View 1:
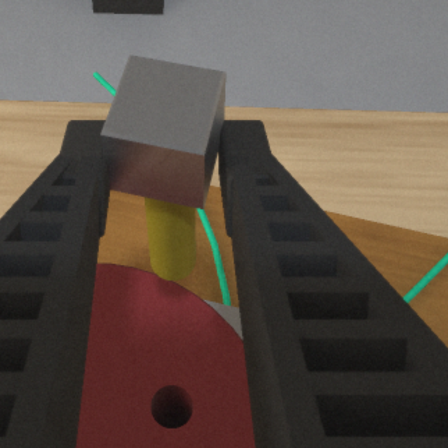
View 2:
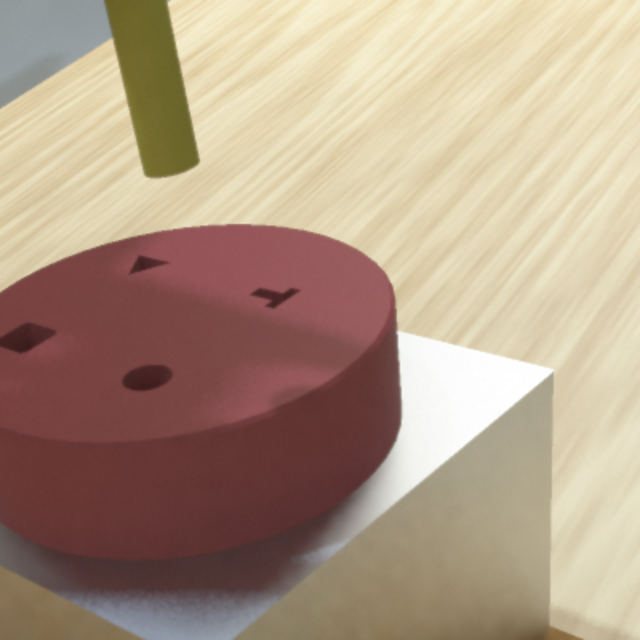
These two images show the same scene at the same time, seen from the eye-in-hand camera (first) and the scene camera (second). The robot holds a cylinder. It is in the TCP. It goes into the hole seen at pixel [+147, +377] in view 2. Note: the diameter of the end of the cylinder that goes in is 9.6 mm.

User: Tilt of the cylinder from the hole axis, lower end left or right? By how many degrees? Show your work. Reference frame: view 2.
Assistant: Lower end at [171, 167]
20 mm back along its center line: [145, 45]
If it were straight, that would be at [152, 45]
The difference has a component of 6.6 px left
At about 6.32 px/mm, that's 6.6 / 6.32 = 1.0 mm
Its tail end leans asin(1.0 / 20) = 3° that way, so its lower end points right
Answer: 3° right
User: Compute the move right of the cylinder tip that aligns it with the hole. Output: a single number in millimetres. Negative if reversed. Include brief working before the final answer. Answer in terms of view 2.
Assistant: Lower end at [171, 167], hole at [147, 377]
Gap along the axis ≈ 42.3 mm
Pushed straight in, it lands at [207, 386]
Its miss has a component of 57.4 px right
Scale that way ≈ 5.31 px/mm
Offset = 57.4 / 5.31 = 10.8 mm
Answer: -10.8
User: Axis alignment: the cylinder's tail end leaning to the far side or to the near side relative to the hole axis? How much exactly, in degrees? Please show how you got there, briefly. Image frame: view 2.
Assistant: Lower end at [171, 167]
20 mm back along its center line: [145, 45]
If it were straight, that would be at [152, 45]
The difference has a component of 2.3 px to the far side
At about 1.8 px/mm, that's 2.3 / 1.8 = 1.3 mm
Its tail end leans asin(1.3 / 20) = 4° that way, so its lower end points to the near side
Answer: 4° to the far side
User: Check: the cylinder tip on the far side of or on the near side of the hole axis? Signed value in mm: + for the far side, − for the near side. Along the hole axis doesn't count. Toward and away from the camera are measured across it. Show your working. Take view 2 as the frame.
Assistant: View 2: lower end at [171, 167], hole at [147, 377]
View 1: lower end at [173, 259], hole at [171, 406]
Let g be the gap along the axis, d the offset away from view 2's camera, and s the offset to the right in view 2
s ≈ 10.8 mm
In view 2 it looks 33.5 mm out along the axis: 0.88 g + 0.48 d - 0.01 s = 33.5
In view 1 it looks 0.3 mm across the axis (right is positive): -0.83 d - 0.56 s = 0.3
Solving: g = 42.4 mm, d = -7.6 mm
Answer: -7.6
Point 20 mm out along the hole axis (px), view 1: [171, 368]
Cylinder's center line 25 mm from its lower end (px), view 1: [169, 197]
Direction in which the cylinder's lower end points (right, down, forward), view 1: [0.03, 0.67, 0.74]
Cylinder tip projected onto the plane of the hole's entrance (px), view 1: [173, 351]
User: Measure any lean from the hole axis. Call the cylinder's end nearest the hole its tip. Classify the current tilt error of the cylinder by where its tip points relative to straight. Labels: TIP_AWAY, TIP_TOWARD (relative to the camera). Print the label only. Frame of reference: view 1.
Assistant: TIP_AWAY
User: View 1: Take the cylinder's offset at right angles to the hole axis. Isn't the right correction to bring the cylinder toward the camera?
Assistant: Yes
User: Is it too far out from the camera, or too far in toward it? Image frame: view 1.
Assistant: Too far out from the camera, 13.2 mm.
